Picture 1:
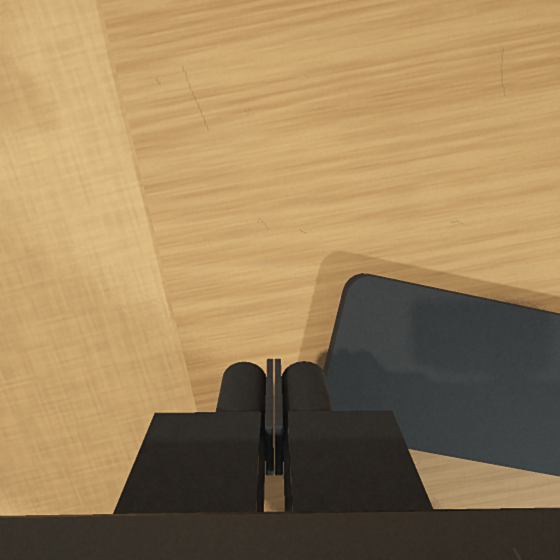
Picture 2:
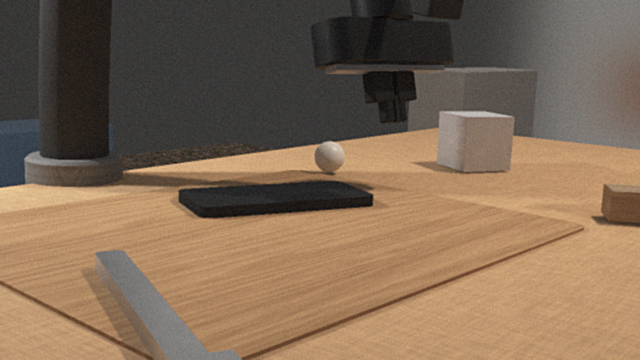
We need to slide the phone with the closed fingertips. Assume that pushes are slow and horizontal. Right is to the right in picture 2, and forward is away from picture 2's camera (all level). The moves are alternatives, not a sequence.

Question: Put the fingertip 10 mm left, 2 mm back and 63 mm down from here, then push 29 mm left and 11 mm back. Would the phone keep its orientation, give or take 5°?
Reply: Yes.

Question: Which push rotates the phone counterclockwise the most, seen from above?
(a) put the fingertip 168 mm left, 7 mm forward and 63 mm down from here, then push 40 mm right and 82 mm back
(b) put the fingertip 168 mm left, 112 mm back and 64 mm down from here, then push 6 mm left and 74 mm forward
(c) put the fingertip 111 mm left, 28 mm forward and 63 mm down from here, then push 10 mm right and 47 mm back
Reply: (a)

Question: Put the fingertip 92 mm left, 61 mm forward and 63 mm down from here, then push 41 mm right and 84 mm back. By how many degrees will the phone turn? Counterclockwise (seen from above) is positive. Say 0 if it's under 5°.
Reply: -30

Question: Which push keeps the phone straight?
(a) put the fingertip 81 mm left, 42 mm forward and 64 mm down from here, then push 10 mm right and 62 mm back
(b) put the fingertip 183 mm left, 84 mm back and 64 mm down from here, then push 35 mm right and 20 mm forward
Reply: (b)

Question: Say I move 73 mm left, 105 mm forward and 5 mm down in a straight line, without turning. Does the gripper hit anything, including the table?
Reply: No

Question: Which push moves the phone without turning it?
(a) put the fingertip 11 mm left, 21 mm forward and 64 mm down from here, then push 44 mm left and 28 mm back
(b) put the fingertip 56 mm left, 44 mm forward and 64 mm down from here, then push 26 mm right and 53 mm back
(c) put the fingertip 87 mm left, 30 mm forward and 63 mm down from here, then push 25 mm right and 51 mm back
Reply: (a)
